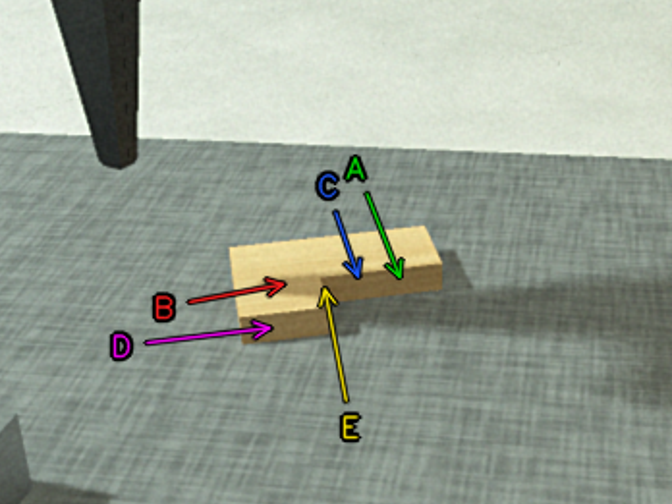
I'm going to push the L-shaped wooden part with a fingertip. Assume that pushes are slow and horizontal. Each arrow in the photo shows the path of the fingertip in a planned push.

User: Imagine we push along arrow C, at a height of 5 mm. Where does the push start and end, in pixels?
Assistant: From (335, 212) to (357, 276)

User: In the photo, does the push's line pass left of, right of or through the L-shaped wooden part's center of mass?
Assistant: Right of it

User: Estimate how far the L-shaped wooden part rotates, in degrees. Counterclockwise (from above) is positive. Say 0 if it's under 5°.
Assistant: -31
